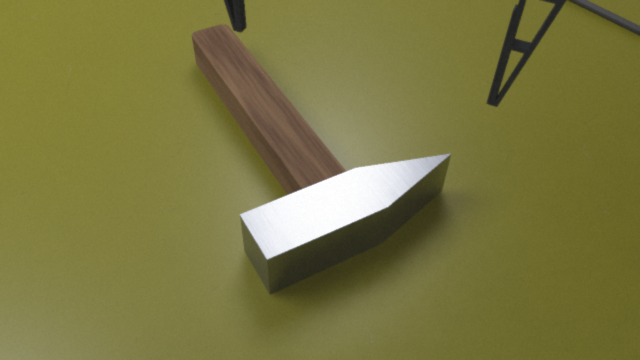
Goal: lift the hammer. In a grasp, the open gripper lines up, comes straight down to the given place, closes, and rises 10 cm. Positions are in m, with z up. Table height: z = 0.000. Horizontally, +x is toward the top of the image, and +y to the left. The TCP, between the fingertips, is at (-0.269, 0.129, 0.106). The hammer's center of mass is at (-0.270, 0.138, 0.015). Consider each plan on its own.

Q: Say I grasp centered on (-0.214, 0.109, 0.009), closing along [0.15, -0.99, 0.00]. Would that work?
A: No.

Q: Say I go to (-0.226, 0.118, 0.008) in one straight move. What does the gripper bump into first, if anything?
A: The hammer
